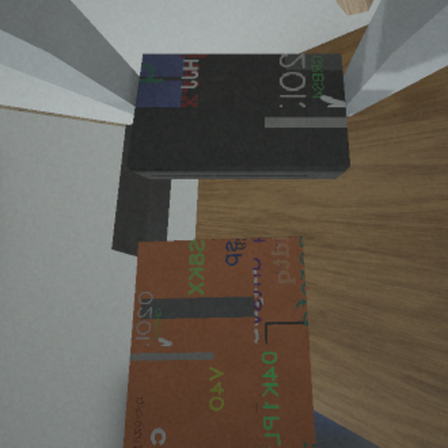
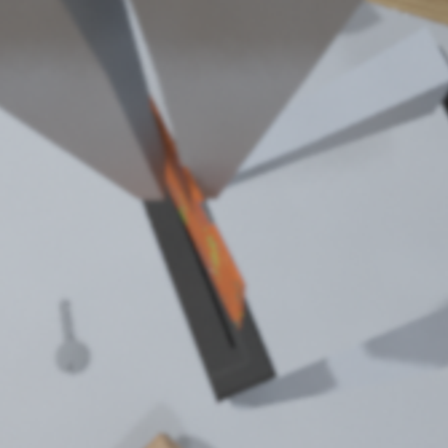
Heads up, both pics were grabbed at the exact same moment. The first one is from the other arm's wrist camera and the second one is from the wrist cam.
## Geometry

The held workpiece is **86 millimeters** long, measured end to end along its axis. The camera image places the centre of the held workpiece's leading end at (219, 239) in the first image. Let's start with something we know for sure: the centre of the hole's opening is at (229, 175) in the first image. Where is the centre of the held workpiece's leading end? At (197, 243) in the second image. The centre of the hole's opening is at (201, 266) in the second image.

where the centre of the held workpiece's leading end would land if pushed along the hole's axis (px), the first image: (222, 175)
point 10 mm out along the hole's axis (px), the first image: (228, 205)

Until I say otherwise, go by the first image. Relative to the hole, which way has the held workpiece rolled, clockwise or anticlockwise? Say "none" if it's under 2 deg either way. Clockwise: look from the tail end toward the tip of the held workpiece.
anticlockwise

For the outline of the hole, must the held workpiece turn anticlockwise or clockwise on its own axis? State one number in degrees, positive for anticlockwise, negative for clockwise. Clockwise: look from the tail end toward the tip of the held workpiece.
-4
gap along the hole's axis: 20.6 mm

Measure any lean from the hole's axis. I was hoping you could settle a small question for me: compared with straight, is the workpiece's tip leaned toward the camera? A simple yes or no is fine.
Yes

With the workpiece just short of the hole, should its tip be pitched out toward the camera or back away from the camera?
Back away from the camera
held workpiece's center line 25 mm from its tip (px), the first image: (219, 326)
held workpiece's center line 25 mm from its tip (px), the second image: (192, 223)
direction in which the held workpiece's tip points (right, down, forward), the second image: [0.02, 0.28, 0.96]
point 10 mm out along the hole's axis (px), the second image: (200, 259)

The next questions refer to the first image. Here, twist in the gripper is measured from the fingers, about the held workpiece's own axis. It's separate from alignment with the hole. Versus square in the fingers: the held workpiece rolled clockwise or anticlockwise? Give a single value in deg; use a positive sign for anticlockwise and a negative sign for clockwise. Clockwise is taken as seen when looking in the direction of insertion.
26

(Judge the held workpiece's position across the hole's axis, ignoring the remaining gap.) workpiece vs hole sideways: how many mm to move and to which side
2.4 mm, right

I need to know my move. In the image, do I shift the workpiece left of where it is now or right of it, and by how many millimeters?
Right of it, 2.4 mm
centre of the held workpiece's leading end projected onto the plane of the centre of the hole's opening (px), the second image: (199, 259)

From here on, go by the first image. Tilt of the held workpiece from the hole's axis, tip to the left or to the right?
left

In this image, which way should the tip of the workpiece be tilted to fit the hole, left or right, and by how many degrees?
Right, 2 degrees
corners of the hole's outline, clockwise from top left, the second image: (171, 194), (175, 193), (234, 343), (230, 345)
